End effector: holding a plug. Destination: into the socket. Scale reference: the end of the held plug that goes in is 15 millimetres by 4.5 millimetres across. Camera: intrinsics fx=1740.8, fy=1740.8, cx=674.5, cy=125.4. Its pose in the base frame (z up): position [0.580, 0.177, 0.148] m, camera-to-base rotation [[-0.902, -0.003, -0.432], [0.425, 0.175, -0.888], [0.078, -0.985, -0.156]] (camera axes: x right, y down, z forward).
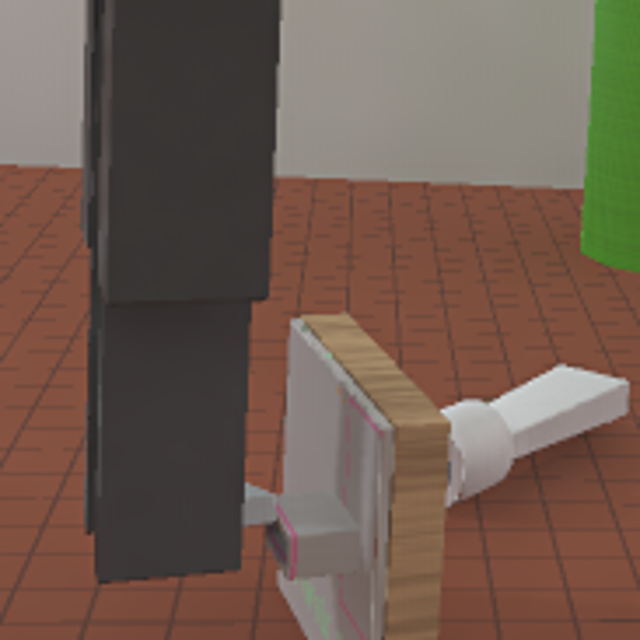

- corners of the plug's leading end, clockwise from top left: (247, 482), (276, 494), (277, 521), (247, 508)

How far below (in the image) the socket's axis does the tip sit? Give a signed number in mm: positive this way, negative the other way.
-6.1

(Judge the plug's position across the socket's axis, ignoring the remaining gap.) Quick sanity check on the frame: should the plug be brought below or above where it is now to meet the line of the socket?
Below

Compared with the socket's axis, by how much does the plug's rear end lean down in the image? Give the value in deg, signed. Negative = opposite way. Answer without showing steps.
+2.2

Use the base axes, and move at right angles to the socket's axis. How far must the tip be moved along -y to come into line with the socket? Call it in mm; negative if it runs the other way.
-6.5

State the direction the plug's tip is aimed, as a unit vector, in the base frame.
[-0.99, -0.12, -0.01]

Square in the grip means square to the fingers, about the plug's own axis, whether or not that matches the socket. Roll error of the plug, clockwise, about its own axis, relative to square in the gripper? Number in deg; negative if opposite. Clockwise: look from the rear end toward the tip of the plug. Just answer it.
-12.6
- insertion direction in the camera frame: [0.90, 0.00, 0.43]

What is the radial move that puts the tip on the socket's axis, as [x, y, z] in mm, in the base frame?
[0.0, 6.5, -3.9]

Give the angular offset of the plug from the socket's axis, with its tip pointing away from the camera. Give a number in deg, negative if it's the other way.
+6.4

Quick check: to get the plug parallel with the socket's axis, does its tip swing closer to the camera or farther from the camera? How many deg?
closer, 6.4°
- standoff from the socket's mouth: 1.0 mm
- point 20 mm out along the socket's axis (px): (151, 549)
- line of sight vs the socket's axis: 77.6°

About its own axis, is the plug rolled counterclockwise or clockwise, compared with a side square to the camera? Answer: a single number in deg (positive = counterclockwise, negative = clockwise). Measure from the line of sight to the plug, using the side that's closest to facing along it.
-10.2

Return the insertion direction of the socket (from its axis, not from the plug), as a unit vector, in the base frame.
[-1.00, 0.00, 0.00]

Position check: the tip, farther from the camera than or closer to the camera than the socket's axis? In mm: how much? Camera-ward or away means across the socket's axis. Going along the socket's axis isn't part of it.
Unclear from this view: somewhere between 0.0 mm and 12.0 mm farther. I'd look again from closer, or from another side.
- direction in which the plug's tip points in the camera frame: [0.84, -0.01, 0.53]
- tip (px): (262, 501)

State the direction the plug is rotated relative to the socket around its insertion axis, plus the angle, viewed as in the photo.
counterclockwise, 12.6°
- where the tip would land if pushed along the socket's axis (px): (268, 500)
